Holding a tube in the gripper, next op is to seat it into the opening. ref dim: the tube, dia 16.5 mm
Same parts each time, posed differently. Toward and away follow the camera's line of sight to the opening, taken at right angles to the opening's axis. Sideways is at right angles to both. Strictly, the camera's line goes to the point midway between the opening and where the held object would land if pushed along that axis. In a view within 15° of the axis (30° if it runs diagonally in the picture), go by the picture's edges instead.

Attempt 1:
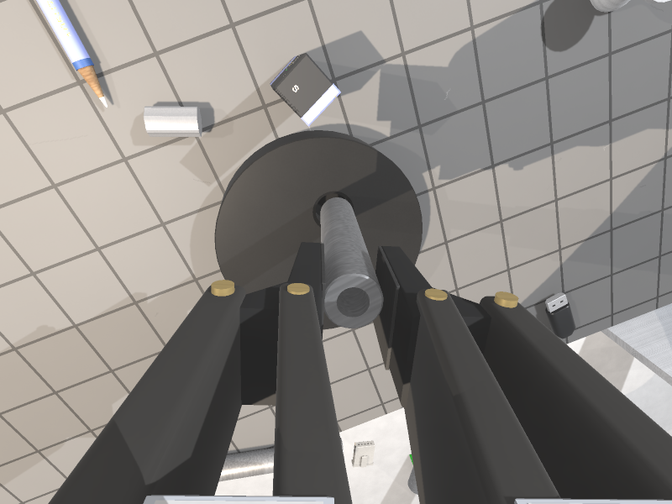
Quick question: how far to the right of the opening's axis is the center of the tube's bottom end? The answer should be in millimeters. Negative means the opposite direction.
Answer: 1.1
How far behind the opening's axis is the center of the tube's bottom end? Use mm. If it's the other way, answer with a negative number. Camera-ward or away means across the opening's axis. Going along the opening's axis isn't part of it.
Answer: -1.7
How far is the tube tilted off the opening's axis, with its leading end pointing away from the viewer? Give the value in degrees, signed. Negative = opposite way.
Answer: 8
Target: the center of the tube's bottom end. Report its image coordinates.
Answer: (336, 213)
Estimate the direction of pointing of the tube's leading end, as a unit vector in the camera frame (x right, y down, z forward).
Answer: [-0.04, -0.33, 0.94]
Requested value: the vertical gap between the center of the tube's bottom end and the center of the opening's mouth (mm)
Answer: 9.3 mm

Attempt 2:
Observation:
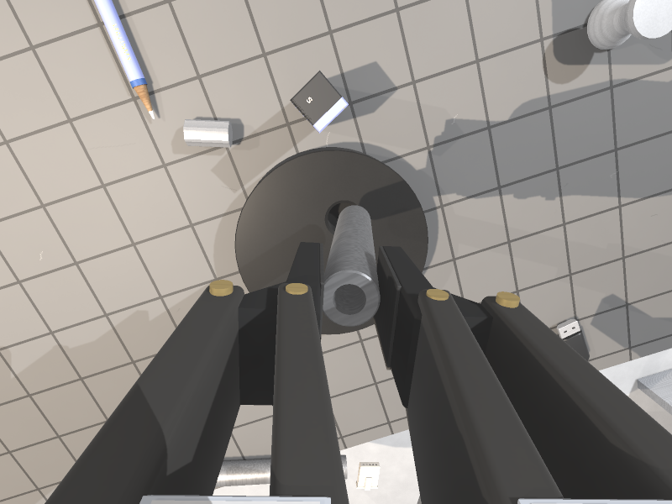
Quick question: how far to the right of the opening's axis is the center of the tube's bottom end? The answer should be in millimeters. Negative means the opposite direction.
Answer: 2.7
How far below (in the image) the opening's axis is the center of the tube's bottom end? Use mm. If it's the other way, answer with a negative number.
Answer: -5.2
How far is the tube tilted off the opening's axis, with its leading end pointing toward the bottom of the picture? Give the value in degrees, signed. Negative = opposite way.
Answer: 2
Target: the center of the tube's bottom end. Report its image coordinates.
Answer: (354, 221)
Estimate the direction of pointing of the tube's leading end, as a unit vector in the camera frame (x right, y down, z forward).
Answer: [0.06, -0.29, 0.96]
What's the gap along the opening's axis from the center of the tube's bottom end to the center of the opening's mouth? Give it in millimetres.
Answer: Can't tell exactly from nearly end-on: probably 23 to 47 mm. A side view would settle it.

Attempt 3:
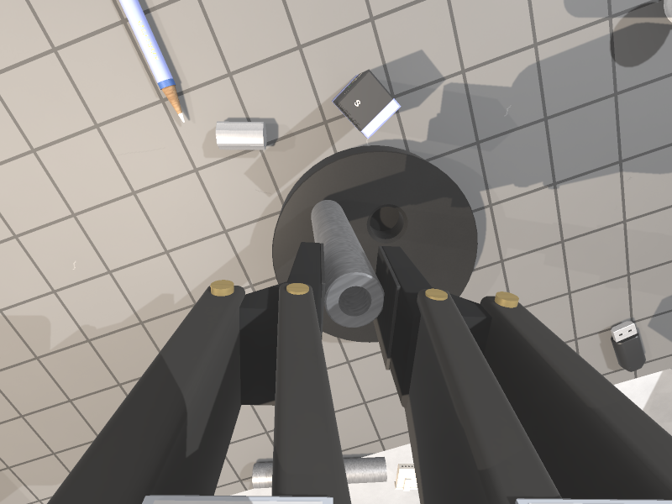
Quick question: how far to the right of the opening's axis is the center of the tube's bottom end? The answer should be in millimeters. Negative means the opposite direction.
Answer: -28.2
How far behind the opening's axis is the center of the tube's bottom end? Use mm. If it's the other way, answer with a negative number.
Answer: -16.8
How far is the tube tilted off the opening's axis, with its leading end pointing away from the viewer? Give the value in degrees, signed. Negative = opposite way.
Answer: 2
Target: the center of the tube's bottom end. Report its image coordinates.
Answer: (327, 216)
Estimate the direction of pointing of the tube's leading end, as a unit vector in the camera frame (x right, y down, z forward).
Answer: [-0.10, -0.32, 0.94]
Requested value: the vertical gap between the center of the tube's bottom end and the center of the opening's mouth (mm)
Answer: 8.7 mm
